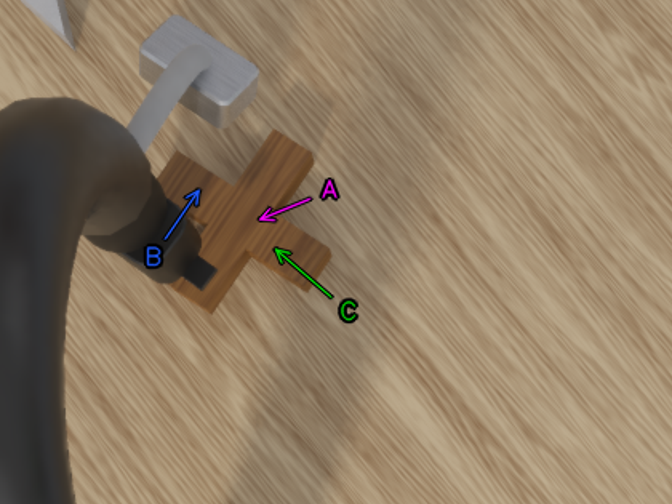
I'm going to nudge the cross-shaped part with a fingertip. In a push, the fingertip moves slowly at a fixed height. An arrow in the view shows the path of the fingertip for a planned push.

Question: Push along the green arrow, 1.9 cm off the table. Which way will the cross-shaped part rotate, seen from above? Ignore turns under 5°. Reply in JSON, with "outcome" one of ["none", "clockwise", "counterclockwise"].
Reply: {"outcome": "none"}
